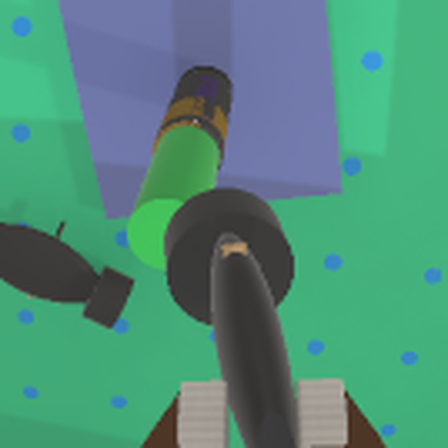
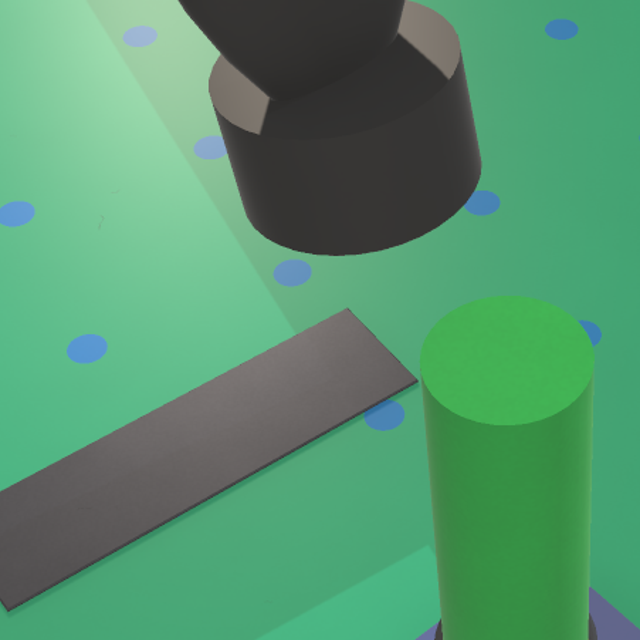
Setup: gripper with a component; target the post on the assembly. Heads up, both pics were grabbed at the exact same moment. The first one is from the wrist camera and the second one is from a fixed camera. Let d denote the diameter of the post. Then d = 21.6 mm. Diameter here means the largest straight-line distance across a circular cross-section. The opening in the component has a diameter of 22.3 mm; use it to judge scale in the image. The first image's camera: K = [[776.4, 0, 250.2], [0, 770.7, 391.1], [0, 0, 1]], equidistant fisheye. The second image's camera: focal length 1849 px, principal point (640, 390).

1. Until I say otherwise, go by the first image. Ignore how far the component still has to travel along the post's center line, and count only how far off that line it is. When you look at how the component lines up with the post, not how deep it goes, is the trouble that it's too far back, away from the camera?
No
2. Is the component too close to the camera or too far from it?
Too close
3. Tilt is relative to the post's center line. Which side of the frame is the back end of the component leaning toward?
Right
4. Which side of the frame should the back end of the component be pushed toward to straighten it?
Left
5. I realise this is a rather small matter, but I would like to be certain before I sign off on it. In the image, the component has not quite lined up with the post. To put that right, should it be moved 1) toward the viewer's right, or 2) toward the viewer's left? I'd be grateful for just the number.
2
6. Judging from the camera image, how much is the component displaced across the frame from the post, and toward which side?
14 mm toward the right
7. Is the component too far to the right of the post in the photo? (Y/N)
Y
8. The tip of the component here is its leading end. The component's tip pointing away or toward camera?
away
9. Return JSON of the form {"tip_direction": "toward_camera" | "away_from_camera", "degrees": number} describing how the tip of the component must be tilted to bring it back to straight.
{"tip_direction": "toward_camera", "degrees": 4}
